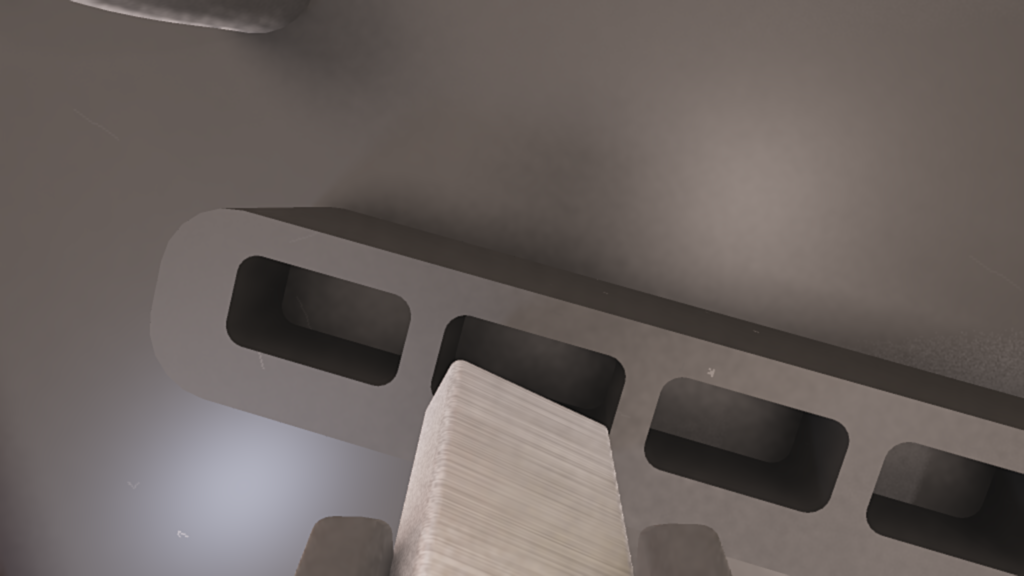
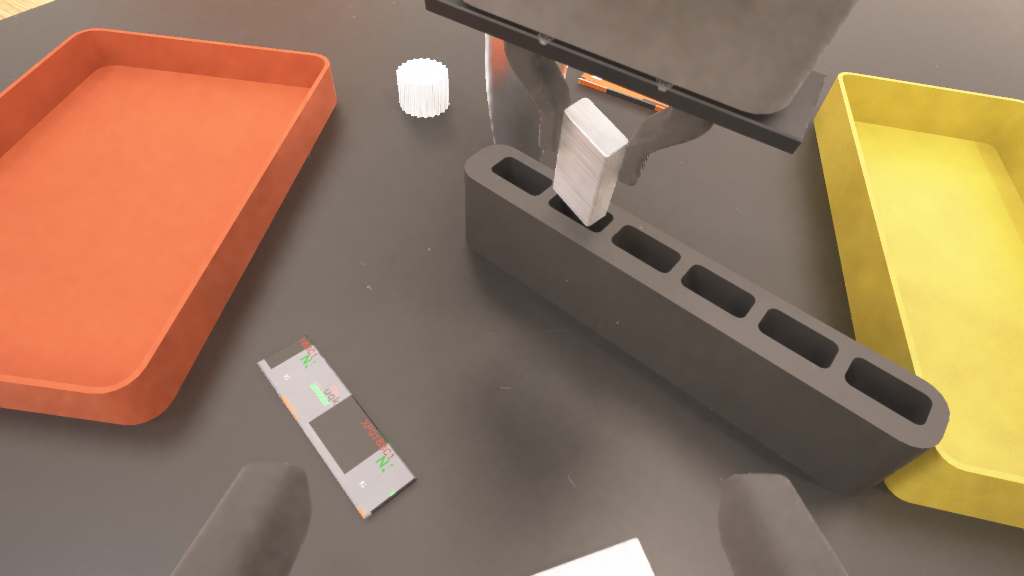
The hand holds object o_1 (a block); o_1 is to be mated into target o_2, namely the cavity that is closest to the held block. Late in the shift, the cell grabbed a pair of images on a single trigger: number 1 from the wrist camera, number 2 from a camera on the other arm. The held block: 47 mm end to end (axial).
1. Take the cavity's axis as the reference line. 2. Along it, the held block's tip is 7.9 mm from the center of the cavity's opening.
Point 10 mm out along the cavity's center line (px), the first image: (520, 400)

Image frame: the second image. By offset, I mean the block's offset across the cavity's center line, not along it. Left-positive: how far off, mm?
1.4 mm

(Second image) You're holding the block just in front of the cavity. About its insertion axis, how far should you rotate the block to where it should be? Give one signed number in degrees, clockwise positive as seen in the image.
-13°

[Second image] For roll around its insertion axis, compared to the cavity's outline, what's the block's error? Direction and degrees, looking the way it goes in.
Clockwise 13°
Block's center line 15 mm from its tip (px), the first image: (515, 495)
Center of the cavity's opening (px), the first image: (526, 381)
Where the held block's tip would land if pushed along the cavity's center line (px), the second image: (576, 215)

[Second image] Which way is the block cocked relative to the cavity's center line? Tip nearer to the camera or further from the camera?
Further

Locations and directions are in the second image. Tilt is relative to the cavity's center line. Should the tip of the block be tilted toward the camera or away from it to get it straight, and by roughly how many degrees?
Toward the camera, 17°
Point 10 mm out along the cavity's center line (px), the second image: (584, 192)

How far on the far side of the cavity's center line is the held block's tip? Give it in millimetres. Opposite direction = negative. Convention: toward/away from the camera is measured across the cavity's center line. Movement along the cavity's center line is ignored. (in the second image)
-3.3

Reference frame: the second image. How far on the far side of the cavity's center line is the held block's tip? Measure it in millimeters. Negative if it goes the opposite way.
-3.3
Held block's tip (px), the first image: (517, 422)
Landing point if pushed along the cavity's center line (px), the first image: (522, 406)
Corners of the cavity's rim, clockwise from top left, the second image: (545, 203), (565, 187), (616, 216), (597, 234)
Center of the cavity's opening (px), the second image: (580, 210)
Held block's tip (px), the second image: (579, 200)
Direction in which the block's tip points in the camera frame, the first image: [0.02, -0.38, 0.92]
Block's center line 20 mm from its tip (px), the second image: (585, 172)
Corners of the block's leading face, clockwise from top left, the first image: (456, 355), (611, 427), (573, 483), (422, 416)

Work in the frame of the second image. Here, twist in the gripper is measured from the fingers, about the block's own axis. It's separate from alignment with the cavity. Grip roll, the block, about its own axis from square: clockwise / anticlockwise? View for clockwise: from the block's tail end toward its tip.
Clockwise
